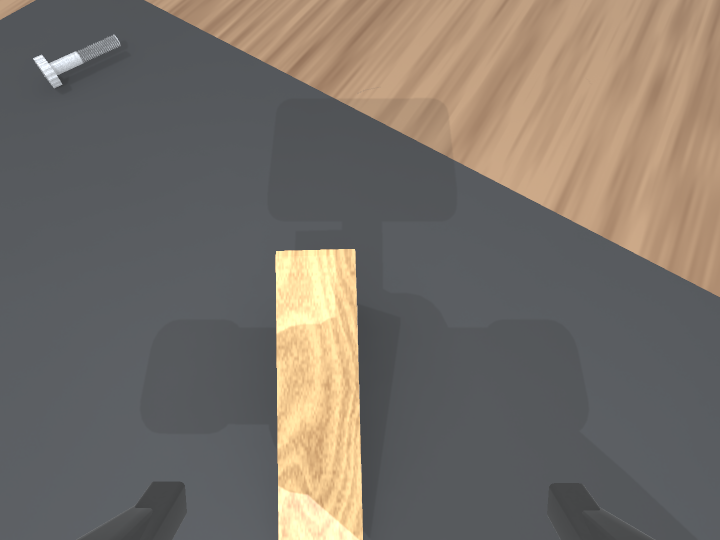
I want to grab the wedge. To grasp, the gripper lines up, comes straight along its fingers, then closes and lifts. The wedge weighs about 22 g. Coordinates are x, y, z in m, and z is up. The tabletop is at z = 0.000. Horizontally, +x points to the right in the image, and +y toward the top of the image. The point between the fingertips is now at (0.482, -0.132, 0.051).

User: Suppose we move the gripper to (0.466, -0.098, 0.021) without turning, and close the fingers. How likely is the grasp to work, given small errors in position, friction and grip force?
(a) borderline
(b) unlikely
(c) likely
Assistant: a

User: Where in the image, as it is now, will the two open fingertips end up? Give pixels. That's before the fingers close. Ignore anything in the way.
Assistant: (184, 378) and (433, 378)
